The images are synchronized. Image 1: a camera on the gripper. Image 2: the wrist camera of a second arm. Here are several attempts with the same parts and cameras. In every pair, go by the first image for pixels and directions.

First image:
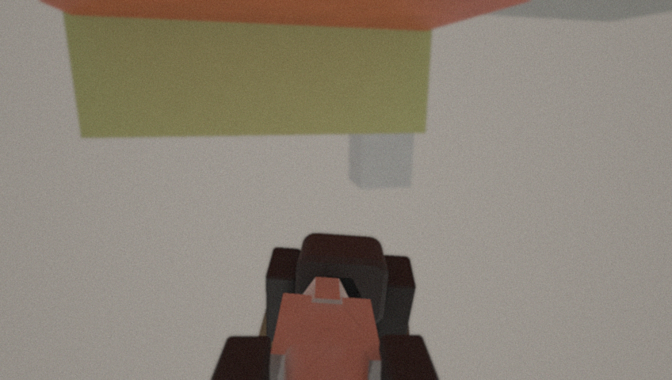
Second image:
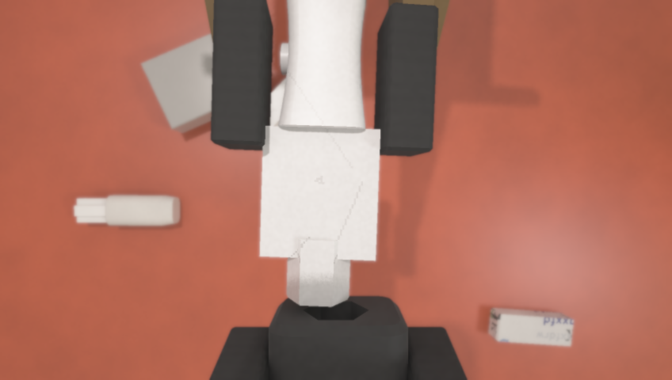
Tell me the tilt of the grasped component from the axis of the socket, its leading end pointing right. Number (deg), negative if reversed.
-2
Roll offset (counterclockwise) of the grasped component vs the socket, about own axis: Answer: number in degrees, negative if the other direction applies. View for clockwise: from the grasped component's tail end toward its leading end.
-1
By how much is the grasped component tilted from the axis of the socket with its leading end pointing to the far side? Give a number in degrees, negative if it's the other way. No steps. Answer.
1
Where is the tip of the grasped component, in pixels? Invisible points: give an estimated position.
(325, 294)
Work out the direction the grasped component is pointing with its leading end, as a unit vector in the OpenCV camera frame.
[-0.03, -0.25, 0.97]

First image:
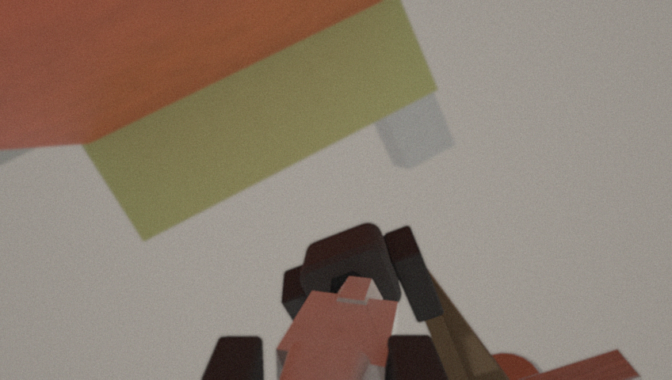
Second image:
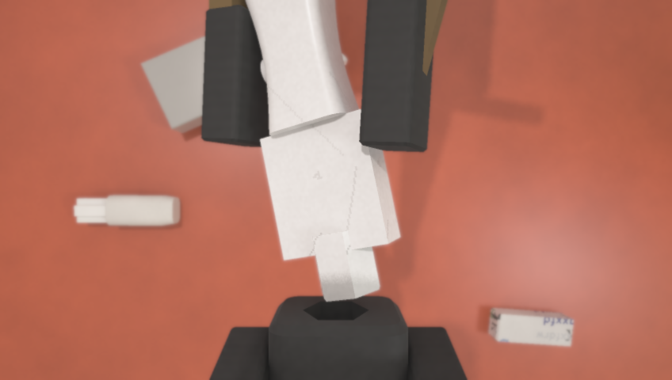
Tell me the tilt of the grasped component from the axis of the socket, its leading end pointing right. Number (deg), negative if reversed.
12
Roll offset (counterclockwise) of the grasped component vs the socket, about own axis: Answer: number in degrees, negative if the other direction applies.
-23
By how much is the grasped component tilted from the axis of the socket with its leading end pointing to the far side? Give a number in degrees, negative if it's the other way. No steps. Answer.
1
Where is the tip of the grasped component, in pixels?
(360, 294)
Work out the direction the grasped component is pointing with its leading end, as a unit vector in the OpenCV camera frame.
[0.24, -0.26, 0.94]

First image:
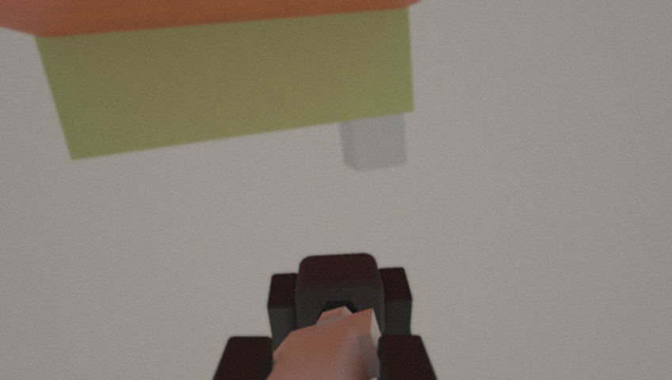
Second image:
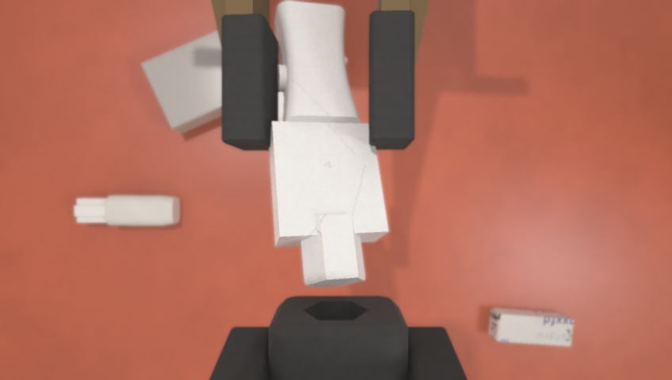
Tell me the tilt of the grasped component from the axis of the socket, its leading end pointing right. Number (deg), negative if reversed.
6
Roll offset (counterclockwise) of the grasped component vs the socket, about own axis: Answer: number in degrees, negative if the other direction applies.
15
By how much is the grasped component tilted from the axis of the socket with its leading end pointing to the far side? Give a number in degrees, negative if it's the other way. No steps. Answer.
22
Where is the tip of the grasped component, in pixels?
(339, 328)
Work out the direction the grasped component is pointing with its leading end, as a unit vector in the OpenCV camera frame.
[0.10, 0.07, 0.99]

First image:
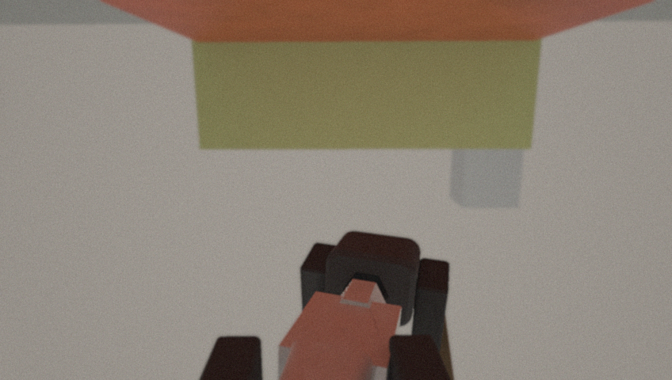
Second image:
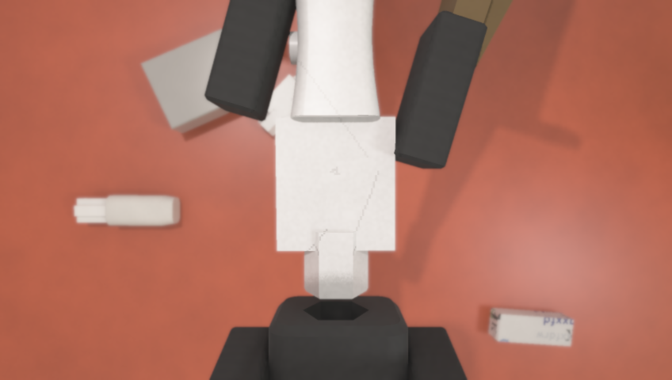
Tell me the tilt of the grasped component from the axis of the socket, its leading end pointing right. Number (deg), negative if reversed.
0
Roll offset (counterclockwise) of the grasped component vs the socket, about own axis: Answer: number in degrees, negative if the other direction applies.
0
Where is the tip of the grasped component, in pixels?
(363, 298)
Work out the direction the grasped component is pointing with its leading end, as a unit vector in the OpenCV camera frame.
[0.25, -0.22, 0.94]
